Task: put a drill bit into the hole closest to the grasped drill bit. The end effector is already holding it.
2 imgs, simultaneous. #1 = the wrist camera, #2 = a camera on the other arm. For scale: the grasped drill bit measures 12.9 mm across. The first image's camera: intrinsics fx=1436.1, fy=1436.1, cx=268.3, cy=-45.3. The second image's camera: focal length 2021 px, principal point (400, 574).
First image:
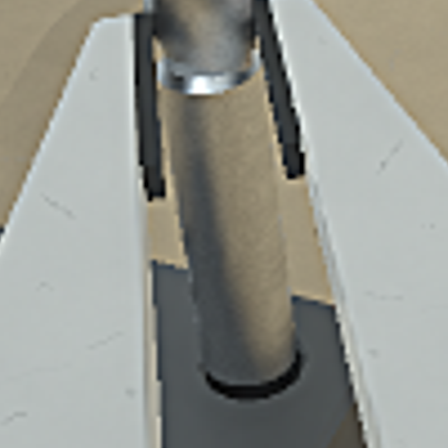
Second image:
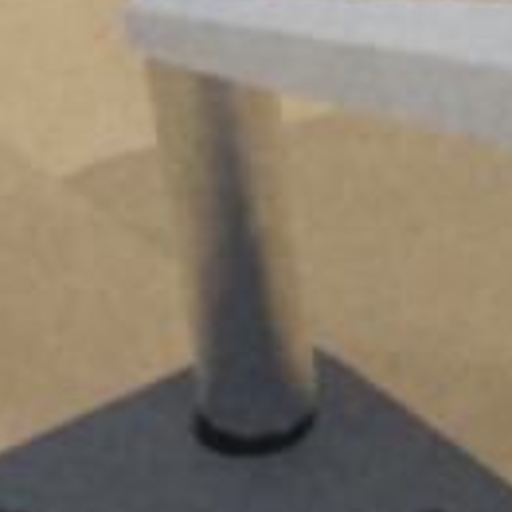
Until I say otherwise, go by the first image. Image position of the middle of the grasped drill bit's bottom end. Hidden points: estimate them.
(250, 358)
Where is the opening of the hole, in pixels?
(253, 361)
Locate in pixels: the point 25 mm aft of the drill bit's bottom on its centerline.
(228, 208)
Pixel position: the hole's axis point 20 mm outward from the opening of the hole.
(236, 244)
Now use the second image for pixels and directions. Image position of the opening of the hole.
(253, 419)
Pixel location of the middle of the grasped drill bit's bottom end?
(260, 409)
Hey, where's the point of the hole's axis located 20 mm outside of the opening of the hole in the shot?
(230, 267)
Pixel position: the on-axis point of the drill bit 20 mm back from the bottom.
(238, 256)
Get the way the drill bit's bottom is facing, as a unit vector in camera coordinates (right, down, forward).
[0.07, 0.76, 0.65]
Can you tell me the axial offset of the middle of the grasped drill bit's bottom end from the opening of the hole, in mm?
1.7
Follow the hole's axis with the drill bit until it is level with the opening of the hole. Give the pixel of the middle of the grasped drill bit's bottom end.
(262, 422)
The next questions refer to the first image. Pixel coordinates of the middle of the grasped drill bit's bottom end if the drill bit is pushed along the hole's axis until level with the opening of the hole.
(252, 368)
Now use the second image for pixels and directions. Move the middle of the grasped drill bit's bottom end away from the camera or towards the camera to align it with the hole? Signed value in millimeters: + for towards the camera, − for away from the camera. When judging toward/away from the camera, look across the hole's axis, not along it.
-0.9
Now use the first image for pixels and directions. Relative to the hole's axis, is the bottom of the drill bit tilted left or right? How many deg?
0°
